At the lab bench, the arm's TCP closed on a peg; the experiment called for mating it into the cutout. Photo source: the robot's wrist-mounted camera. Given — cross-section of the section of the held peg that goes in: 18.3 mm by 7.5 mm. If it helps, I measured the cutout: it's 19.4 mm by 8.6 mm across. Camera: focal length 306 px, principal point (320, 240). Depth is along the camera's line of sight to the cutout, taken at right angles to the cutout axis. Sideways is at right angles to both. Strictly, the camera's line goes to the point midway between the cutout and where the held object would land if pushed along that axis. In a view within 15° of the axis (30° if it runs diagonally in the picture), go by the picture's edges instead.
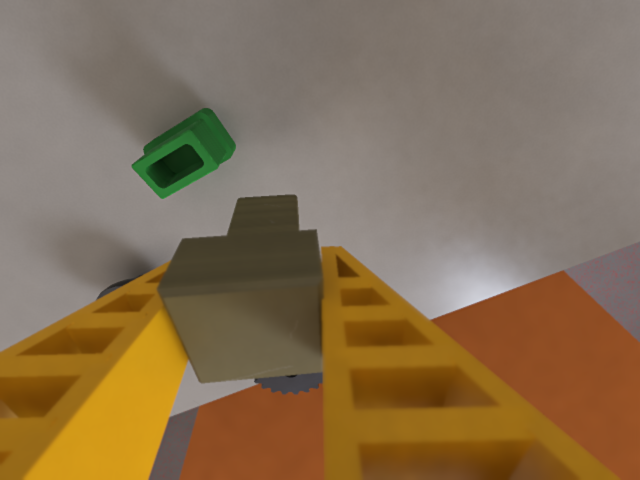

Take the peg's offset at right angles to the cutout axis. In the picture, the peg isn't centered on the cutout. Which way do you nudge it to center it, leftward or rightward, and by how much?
Leftward, 30.4 mm

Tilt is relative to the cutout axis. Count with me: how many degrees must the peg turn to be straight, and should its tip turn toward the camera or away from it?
2 degrees, toward the camera.

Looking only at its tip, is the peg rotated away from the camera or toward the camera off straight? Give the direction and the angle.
Away from the camera, 2°

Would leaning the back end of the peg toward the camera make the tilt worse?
Yes

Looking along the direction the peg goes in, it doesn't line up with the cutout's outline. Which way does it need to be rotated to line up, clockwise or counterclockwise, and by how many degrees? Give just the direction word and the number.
counterclockwise 26

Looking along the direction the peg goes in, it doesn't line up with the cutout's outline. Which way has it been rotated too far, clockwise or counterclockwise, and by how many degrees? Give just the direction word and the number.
clockwise 26

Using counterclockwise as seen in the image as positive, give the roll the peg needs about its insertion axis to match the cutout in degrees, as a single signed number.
26

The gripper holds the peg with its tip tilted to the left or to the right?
The tip is tilted to the left.
